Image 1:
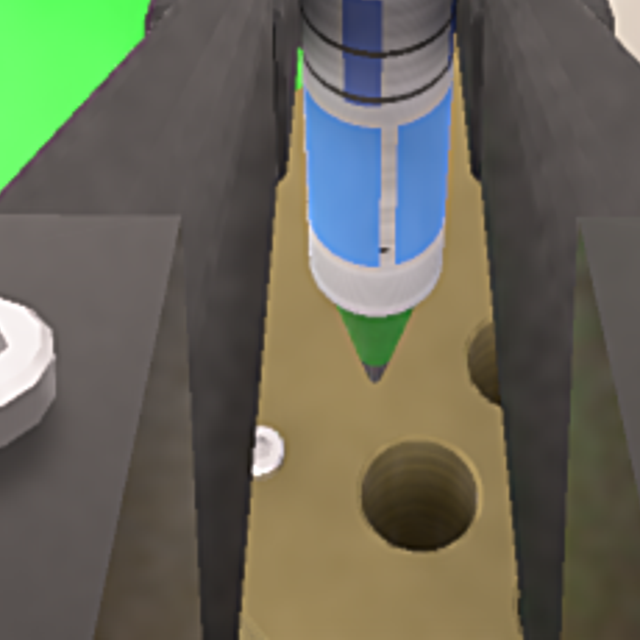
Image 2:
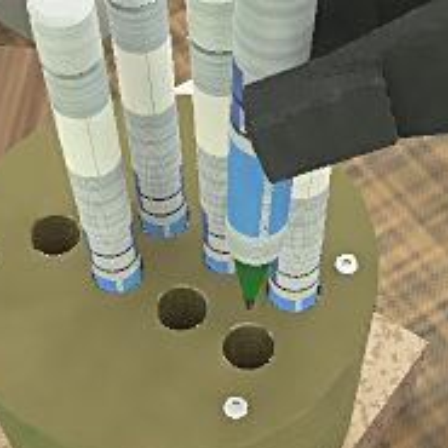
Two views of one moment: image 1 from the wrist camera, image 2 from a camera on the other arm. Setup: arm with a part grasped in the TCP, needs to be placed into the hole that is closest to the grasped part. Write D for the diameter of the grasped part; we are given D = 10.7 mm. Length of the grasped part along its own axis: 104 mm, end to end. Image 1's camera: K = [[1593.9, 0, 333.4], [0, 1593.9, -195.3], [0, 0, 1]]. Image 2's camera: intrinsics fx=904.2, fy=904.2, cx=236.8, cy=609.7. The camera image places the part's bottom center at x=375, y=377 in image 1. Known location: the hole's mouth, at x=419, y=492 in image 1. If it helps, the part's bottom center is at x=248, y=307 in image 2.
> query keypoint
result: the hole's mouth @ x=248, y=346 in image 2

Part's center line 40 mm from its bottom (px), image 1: x=377, y=90
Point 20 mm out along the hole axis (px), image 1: x=422, y=372
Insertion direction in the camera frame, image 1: [0.02, 0.79, 0.61]
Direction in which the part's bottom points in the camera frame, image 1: [0.01, 0.75, 0.66]
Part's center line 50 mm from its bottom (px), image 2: x=268, y=88
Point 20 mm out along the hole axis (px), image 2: x=248, y=286
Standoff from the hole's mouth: 19.0 mm
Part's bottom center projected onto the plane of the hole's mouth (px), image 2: x=248, y=362
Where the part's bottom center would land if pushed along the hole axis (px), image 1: x=375, y=490
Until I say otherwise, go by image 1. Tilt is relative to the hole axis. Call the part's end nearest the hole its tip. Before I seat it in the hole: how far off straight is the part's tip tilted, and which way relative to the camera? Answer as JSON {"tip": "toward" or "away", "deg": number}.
{"tip": "away", "deg": 3}
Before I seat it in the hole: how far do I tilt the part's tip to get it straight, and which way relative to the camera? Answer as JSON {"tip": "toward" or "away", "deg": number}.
{"tip": "toward", "deg": 3}
